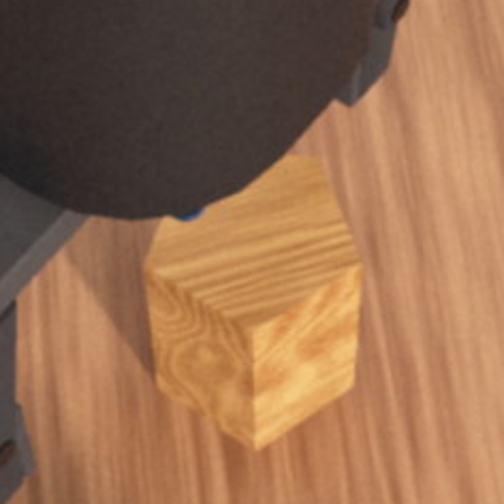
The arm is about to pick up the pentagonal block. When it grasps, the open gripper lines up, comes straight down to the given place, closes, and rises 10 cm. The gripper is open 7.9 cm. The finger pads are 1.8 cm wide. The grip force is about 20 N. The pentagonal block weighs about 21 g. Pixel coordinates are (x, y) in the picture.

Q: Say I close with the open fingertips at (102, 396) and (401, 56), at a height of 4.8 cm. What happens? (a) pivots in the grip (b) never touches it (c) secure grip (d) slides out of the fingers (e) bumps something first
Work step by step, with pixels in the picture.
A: Way in: clear.
Between the pads: nothing. They close 0.5 cm short of it.
Answer: b
